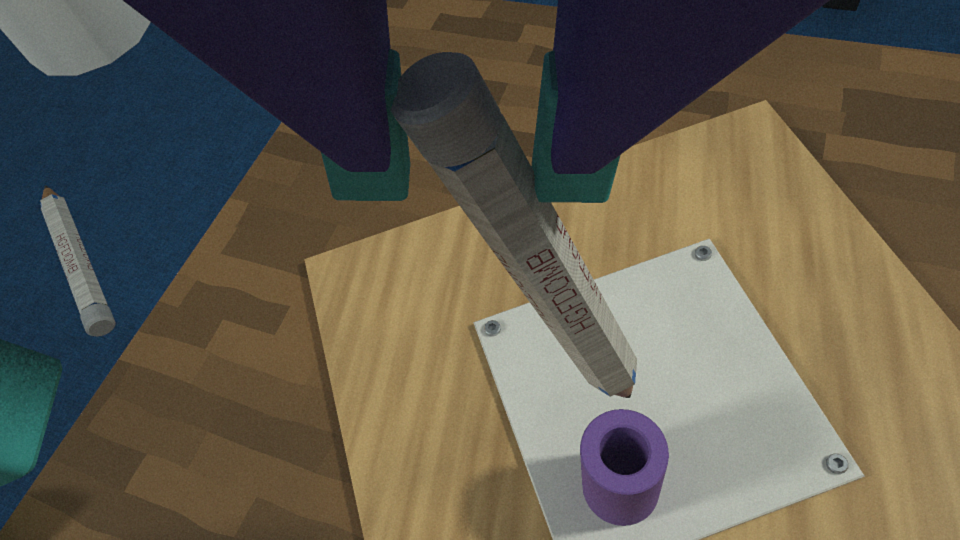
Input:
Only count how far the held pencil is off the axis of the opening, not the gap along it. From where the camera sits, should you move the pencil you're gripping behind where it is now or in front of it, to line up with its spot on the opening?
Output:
Behind
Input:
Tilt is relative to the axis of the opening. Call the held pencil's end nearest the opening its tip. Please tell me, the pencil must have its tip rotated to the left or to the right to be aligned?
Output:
To the left.
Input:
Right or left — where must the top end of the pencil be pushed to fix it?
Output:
It must be pushed to the right.
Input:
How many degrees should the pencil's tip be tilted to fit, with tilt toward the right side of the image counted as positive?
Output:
-15.1°
